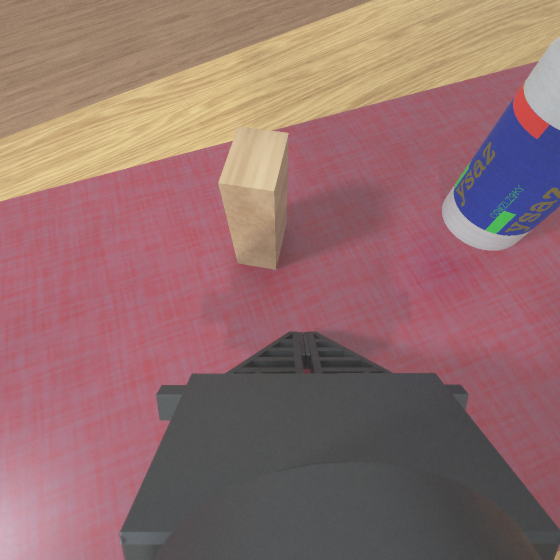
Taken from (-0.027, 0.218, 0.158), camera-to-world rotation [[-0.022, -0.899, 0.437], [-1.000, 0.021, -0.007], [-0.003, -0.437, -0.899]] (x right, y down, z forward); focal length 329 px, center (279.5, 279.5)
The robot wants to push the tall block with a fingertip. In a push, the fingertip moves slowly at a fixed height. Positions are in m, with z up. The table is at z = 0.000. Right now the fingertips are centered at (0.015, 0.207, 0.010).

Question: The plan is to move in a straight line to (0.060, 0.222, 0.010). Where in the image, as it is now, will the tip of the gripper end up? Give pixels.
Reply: (269, 254)

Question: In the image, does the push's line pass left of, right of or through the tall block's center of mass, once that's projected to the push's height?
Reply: Through it

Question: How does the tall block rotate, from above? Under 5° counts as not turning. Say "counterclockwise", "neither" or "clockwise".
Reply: neither
